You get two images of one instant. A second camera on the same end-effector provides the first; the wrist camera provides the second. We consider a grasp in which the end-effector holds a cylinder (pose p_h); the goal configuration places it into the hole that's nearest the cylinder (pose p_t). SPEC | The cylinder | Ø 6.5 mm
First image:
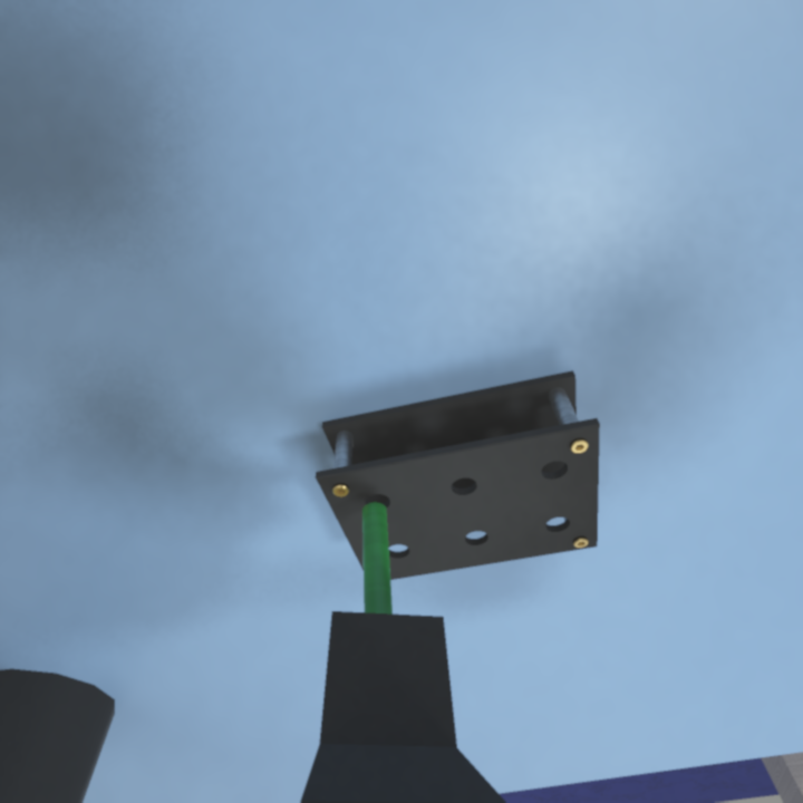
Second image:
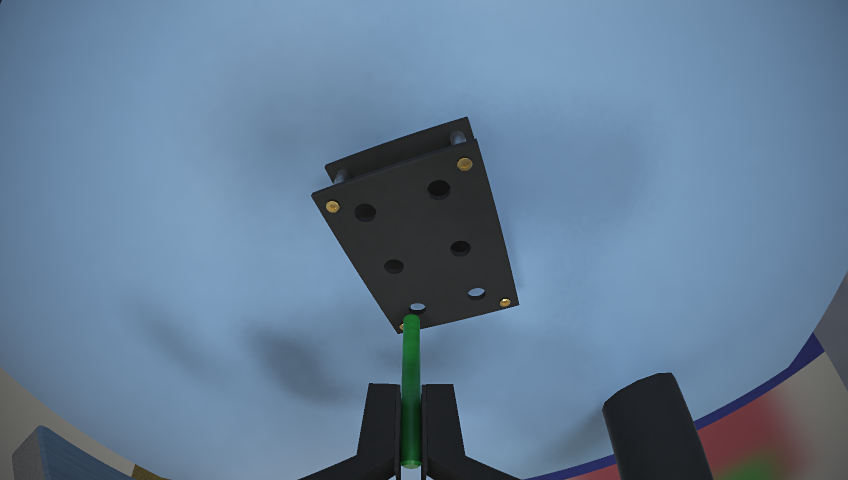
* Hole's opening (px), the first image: [377, 502]
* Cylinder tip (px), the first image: [374, 507]
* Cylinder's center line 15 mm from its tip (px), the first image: [376, 555]
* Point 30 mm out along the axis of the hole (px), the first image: [377, 602]
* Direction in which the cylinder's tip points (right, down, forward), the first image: [-0.07, -0.63, 0.77]
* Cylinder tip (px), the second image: [411, 318]
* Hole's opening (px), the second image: [417, 309]
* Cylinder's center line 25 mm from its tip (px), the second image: [411, 370]
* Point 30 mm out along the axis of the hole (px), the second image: [417, 373]
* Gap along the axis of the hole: 3.7 mm
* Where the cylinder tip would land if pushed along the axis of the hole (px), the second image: [411, 310]
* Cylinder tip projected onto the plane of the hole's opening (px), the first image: [374, 496]

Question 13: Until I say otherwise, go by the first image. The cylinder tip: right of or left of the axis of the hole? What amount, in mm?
0.9 mm left

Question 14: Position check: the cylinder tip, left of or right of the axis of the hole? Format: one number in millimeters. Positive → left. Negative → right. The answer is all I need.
0.9

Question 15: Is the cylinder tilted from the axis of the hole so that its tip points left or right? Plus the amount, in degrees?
2° left

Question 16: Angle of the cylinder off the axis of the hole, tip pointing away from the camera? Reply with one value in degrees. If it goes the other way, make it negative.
0

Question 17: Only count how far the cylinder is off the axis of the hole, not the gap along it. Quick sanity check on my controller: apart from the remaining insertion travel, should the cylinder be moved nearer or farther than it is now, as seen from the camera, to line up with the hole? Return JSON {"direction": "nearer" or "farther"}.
{"direction": "farther"}

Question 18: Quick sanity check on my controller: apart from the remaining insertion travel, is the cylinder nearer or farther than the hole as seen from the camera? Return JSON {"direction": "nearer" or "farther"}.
{"direction": "nearer"}
